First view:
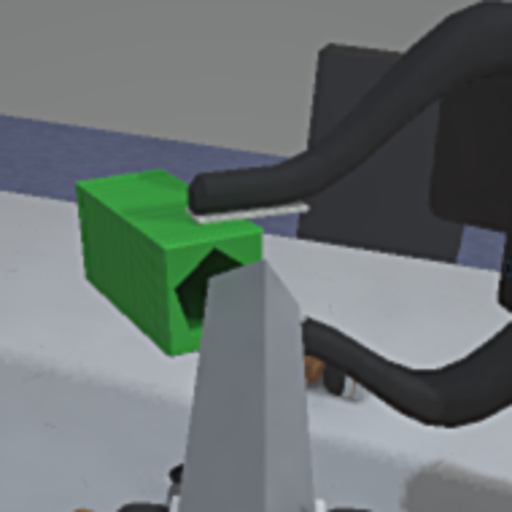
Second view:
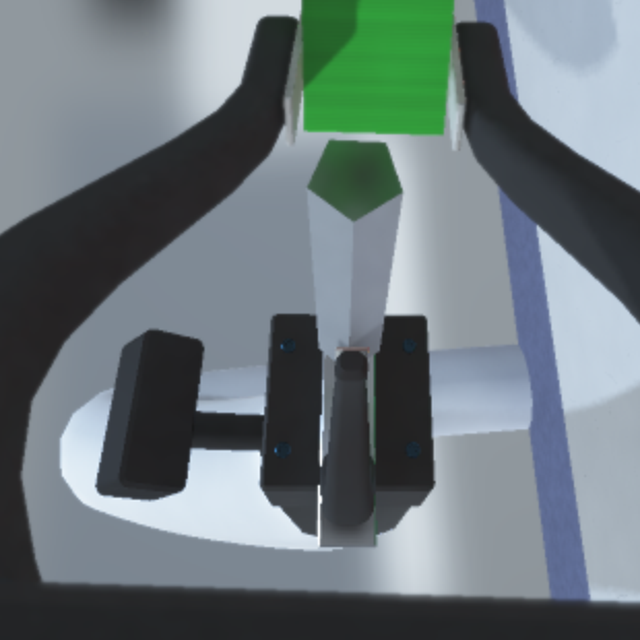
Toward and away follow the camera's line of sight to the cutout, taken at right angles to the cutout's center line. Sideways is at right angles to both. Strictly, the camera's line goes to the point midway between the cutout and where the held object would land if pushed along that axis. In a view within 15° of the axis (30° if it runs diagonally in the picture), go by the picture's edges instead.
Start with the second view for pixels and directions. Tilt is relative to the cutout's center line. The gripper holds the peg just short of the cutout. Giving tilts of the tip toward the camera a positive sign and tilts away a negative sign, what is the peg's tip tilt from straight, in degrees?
+28°

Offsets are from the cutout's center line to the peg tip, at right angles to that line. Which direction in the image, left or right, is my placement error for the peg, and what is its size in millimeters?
Left, 2.9 mm

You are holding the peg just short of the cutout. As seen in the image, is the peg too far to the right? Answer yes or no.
No

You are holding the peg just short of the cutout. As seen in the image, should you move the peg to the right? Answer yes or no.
Yes
